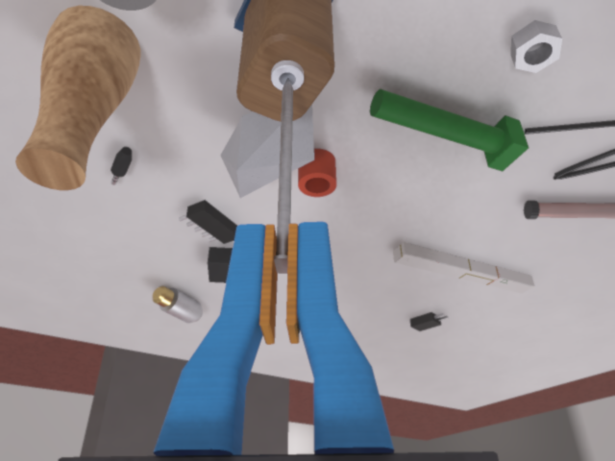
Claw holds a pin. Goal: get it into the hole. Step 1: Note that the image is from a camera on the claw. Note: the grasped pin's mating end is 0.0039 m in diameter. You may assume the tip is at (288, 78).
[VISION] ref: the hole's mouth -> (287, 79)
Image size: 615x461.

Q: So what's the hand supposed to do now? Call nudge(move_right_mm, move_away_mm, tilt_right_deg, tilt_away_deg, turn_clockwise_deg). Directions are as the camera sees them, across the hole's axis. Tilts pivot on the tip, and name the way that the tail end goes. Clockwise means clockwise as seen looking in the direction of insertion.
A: nudge(-0.2, 0.6, 0, 0, 0)
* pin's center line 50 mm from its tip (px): (284, 188)
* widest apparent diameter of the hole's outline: 17 px
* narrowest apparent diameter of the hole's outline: 14 px
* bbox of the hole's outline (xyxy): [278, 72, 295, 86]
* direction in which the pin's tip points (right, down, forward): [0.00, -0.84, 0.55]
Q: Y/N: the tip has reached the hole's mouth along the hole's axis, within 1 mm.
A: yes
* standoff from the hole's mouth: 0.2 mm
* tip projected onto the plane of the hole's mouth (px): (288, 78)
